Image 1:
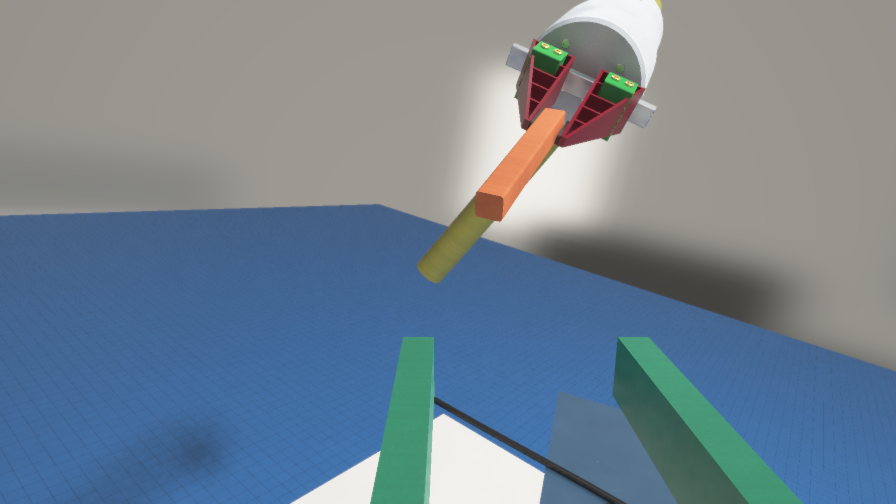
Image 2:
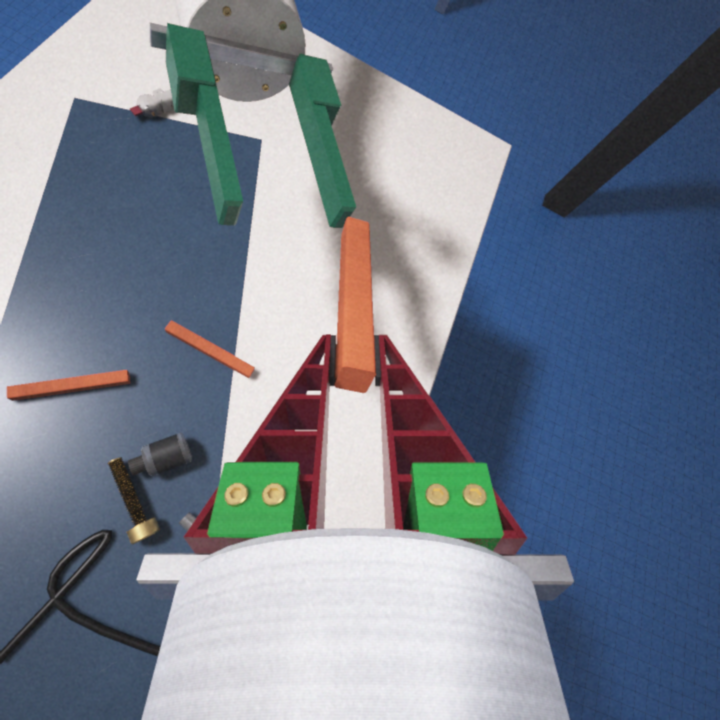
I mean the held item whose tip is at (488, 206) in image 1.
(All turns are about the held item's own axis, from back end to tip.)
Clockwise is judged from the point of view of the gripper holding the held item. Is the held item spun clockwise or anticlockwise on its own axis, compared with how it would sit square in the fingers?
clockwise
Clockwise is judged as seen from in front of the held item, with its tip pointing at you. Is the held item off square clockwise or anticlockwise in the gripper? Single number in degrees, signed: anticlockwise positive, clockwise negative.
17
